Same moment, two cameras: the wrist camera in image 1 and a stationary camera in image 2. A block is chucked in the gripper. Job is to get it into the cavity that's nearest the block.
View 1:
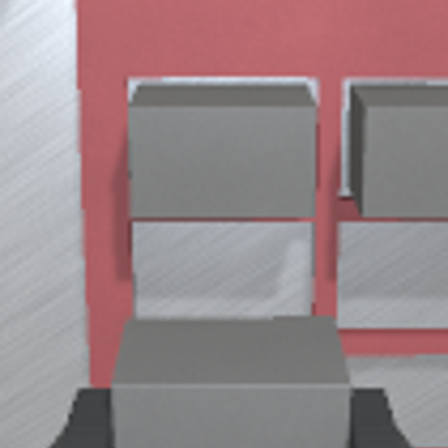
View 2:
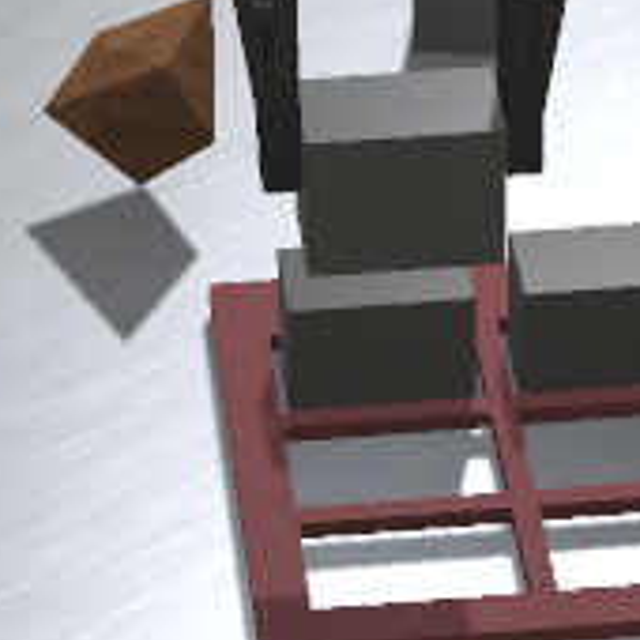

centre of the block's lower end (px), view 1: (230, 375)
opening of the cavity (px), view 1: (223, 280)
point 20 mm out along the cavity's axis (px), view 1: (222, 323)
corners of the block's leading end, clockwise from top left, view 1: (126, 316), (334, 316), (329, 429), (131, 430)
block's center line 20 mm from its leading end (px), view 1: (231, 443)
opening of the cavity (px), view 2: (394, 458)
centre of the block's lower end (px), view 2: (400, 237)
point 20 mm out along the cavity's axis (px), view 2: (393, 346)
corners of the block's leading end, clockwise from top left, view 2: (296, 211), (490, 198), (506, 264), (307, 278)
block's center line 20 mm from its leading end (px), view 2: (399, 115)
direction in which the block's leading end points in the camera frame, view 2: [0.02, 0.73, 0.69]
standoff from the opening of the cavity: 3.86 cm
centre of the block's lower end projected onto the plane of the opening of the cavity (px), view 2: (402, 458)
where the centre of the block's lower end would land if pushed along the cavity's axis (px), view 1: (230, 281)
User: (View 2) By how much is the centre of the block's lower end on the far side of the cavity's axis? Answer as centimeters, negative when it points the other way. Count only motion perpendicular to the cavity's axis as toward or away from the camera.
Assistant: 0.00
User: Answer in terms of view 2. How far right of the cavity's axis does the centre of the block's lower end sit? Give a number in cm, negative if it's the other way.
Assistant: 0.12
